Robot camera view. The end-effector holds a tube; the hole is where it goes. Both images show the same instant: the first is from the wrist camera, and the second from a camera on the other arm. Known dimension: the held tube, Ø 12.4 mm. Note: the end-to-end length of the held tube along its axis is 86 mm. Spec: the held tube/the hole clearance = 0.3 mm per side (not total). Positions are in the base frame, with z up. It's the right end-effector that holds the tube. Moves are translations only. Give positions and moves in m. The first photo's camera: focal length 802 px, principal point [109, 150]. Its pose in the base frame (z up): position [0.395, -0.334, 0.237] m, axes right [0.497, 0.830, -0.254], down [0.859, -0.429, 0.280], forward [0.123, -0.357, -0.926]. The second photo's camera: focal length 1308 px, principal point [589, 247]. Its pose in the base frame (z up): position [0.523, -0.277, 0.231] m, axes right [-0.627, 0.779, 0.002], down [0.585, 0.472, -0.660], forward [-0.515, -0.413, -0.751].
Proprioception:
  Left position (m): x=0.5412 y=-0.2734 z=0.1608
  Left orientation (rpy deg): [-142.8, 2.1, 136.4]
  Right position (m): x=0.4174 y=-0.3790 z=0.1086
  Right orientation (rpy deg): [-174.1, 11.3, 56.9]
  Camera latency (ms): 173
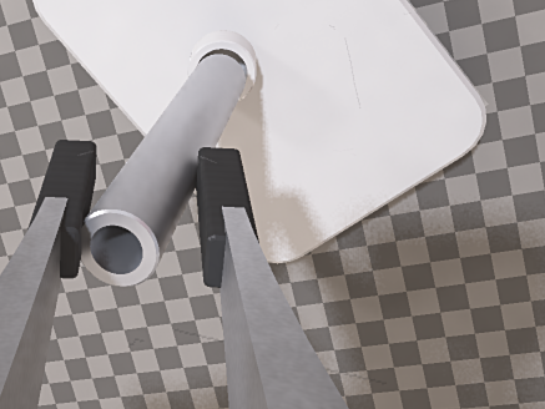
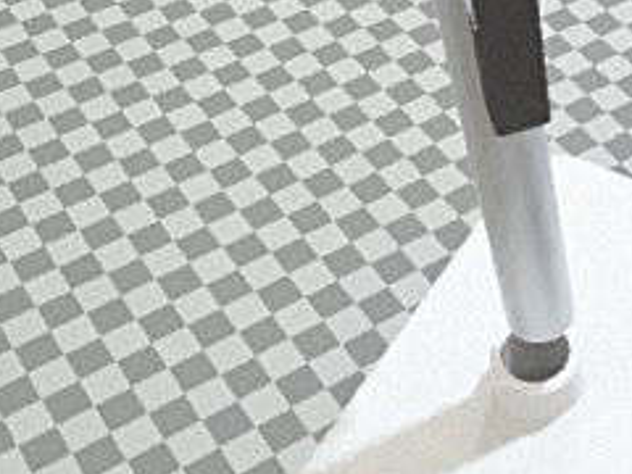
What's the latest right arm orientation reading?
[-174.1, 11.3, 56.9]

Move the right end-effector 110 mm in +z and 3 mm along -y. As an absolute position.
x=0.4174 y=-0.3820 z=0.2186

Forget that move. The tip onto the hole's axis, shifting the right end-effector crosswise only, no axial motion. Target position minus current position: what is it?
x=0.0019 y=-0.0010 z=-0.0002
